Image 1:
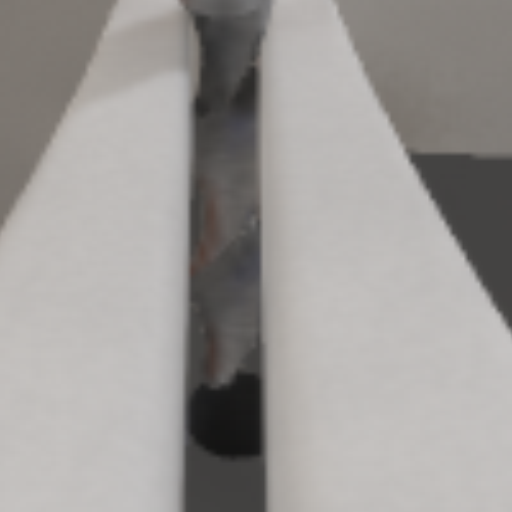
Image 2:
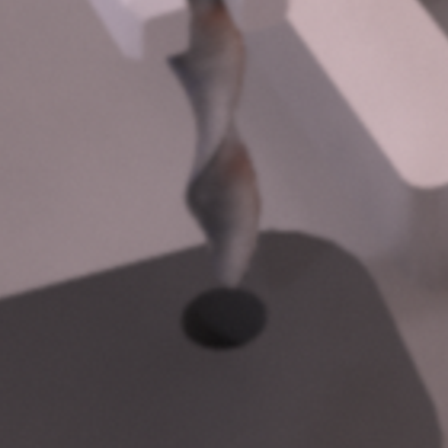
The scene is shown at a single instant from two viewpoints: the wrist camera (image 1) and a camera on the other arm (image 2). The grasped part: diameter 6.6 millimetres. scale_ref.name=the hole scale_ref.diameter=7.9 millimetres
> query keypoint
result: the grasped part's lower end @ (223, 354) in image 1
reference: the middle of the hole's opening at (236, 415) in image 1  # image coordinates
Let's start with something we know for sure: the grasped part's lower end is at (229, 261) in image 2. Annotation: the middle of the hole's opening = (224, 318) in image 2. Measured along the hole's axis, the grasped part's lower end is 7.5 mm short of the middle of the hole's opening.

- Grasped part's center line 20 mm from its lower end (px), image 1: (223, 192)
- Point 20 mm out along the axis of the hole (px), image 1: (237, 263)
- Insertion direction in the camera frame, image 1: [0.00, 0.69, 0.73]
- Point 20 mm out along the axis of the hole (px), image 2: (203, 154)
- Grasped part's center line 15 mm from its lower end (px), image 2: (214, 134)
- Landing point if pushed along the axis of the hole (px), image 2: (236, 319)
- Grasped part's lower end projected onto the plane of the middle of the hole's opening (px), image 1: (223, 407)
